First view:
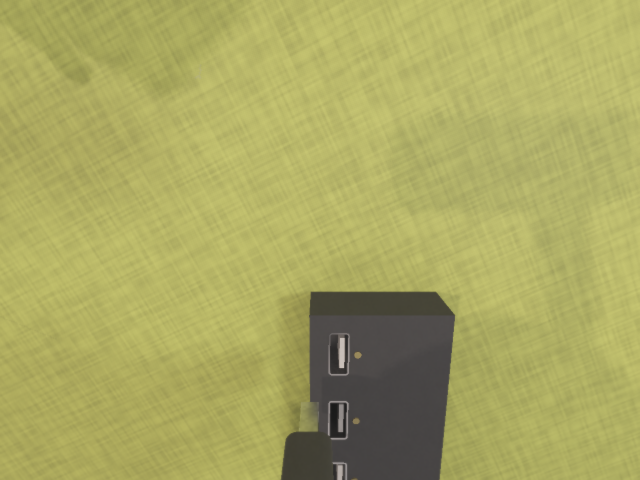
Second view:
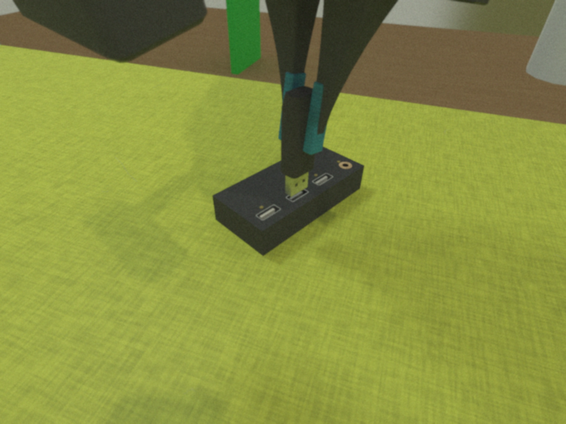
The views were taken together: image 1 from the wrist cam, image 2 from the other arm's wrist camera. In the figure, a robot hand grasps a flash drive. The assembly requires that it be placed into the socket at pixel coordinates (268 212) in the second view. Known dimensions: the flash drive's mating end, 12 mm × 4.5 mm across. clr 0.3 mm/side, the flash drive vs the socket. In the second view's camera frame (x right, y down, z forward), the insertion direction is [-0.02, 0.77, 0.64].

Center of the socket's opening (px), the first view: [339, 354]
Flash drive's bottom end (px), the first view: [310, 421]
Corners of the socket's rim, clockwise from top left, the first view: [330, 334], [348, 334], [347, 374], [330, 374]
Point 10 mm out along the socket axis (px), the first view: [340, 375]
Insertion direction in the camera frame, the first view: [0.00, -0.24, 0.97]
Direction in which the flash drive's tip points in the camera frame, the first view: [0.00, -0.24, 0.97]
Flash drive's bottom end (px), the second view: [296, 190]
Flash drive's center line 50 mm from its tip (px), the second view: [301, 92]
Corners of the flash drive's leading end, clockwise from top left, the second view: [284, 193], [301, 183], [307, 187], [291, 197]
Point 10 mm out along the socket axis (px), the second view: [268, 196]
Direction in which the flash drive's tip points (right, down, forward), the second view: [-0.02, 0.77, 0.64]
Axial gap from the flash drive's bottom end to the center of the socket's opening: 12.3 mm
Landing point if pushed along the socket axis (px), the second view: [295, 209]
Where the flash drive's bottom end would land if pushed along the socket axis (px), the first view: [311, 391]
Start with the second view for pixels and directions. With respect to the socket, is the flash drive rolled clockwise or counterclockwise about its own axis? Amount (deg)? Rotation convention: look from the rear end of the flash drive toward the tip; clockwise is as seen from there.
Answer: 0°
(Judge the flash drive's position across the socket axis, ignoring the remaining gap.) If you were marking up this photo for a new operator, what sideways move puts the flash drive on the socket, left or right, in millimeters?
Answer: Left, 14.0 mm
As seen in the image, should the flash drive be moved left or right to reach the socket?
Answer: Left
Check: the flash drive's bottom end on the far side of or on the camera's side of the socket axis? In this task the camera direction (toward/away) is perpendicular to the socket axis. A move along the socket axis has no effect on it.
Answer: Far side
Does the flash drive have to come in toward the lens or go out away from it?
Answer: in
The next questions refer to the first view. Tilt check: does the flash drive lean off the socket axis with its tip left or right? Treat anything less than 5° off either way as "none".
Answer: none
